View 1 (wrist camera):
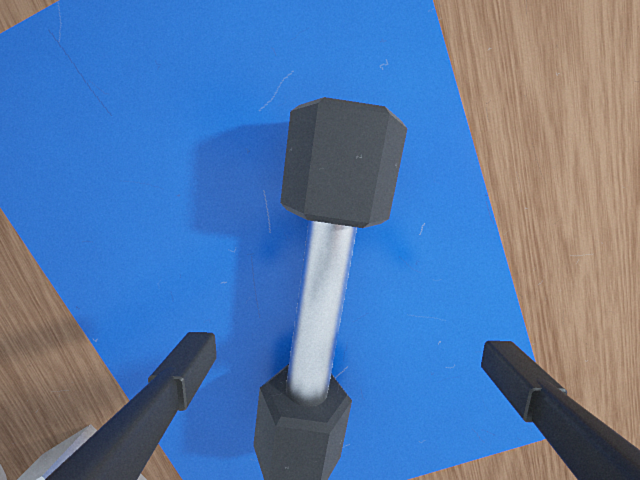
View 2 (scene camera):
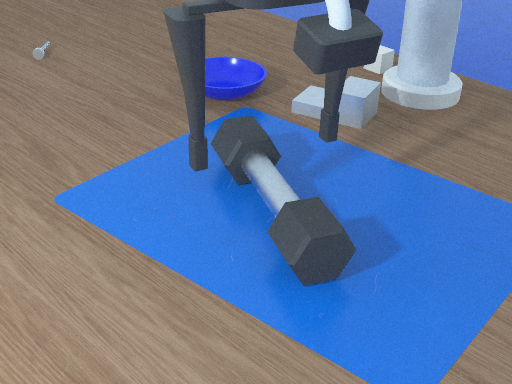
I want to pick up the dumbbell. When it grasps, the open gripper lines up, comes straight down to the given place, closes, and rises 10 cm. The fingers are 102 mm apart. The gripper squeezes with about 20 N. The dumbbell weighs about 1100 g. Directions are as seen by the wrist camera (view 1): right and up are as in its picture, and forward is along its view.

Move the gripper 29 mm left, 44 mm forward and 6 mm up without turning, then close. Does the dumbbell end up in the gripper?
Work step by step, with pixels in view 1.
Open fingertips: [192, 303] and [380, 309]
Their height above the table: 20 mm
Way in: clear.
The fingers overlap it by 15 mm from their tips.
Width at the pads: 24 mm
Once gripped, the pads press on it head-on.
Weight: about 1100 g
Center of mass: [319, 310], 0 mm horizontally from the middle of where it's gripped
The pads can hold that.
Answer: Yes.
